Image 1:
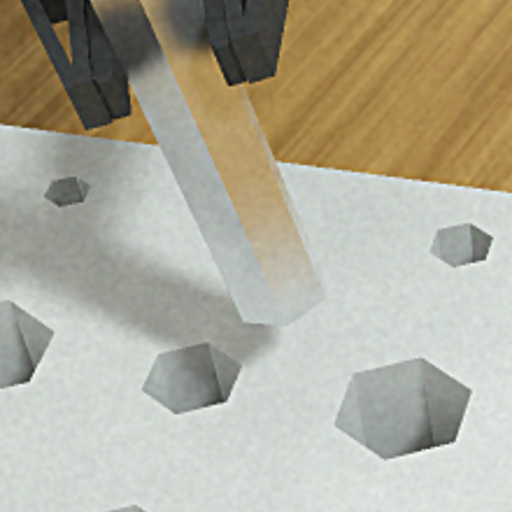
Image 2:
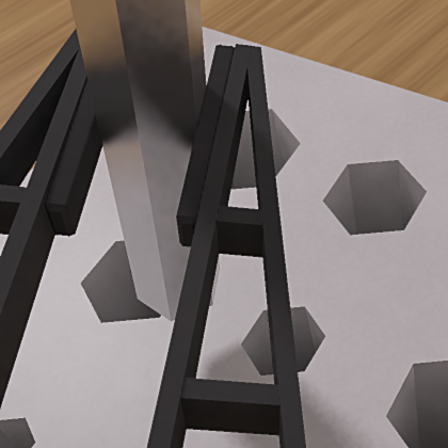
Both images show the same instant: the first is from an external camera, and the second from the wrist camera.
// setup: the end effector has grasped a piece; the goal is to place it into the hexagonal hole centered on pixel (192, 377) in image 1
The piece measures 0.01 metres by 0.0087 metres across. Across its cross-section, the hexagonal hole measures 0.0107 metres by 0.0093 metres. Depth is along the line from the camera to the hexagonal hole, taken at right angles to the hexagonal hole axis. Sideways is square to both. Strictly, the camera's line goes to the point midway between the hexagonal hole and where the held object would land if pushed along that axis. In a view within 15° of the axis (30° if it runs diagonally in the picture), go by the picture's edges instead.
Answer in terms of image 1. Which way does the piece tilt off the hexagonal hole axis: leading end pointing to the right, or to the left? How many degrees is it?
9.4° right
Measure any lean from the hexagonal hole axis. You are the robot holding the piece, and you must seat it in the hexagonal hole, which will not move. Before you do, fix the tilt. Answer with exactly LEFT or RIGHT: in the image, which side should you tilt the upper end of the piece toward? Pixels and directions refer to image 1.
RIGHT
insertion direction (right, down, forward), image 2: [0.03, 0.68, 0.73]
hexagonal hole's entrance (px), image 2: (283,340)
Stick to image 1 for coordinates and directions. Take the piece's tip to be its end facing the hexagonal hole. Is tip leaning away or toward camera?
toward
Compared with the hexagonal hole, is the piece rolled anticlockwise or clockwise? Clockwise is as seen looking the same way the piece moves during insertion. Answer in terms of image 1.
anticlockwise
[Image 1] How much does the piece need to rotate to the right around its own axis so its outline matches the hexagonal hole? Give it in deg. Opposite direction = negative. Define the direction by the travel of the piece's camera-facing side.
-24.0
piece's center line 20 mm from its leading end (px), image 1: (211,136)
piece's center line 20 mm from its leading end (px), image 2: (165,187)
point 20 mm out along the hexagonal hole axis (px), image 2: (257,247)
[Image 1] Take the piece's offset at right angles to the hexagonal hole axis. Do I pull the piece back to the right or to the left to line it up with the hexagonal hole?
left
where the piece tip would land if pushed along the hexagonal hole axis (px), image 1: (298,369)
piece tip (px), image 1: (282,294)
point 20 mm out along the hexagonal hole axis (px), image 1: (152,234)
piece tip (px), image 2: (179,283)
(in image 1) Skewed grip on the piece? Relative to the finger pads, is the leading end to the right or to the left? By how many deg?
0.0°
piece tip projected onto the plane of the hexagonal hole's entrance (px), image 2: (198,330)
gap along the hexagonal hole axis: 10.9 mm
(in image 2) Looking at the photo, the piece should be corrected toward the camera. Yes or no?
Yes
